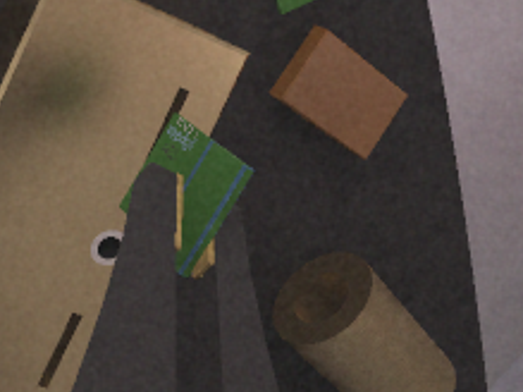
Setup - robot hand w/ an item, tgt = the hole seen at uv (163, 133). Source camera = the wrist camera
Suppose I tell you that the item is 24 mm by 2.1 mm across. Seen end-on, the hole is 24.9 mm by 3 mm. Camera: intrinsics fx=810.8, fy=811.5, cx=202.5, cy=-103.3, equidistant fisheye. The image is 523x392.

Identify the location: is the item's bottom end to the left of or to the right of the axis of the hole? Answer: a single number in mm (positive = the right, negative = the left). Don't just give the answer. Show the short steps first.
Leading end at x=149, y=161, hole at x=163, y=133
Gap along the axis ≈ 24.5 mm
Pushed straight in, it lands at x=115, y=126
Its miss has a component of 48.3 px to the left
Scale that way ≈ 3.87 px/mm
Offset = 48.3 / 3.87 = 12.5 mm
So: -12.5
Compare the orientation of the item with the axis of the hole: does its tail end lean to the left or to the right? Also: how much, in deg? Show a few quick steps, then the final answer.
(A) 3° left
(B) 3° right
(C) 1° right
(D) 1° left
Leading end at x=149, y=161
30 mm back along its center line: x=212, y=219
If it were straight, that would be at x=205, y=216
The difference has a component of 7.0 px to the right
At about 5.07 px/mm, that's 7.0 / 5.07 = 1.4 mm
Its tail end leans asin(1.4 / 30) = 3° that way, so its leading end points to the left
So: B
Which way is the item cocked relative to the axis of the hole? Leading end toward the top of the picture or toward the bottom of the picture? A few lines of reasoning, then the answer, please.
Leading end at x=149, y=161
30 mm back along its center line: x=212, y=219
If it were straight, that would be at x=205, y=216
The difference has a component of 4.7 px toward the bottom of the picture
At about 4.78 px/mm, that's 4.7 / 4.78 = 1.0 mm
Its tail end leans asin(1.0 / 30) = 2° that way, so its leading end points toward the top of the picture
So: Up
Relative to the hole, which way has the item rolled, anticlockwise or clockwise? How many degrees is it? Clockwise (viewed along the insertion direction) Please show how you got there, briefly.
Across its leading end, its midline runs from x=122, y=207 to x=177, y=114
Matched to the hole, that would run from x=127, y=209 to x=173, y=112
So it's rolled about 6° clockwise
So: 6° clockwise
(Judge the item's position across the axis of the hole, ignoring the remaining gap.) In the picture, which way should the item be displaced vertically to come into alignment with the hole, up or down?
Down
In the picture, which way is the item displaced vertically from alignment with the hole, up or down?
Up
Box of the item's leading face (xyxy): [118, 112, 181, 208]
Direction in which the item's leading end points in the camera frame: [-0.44, -0.08, 0.89]
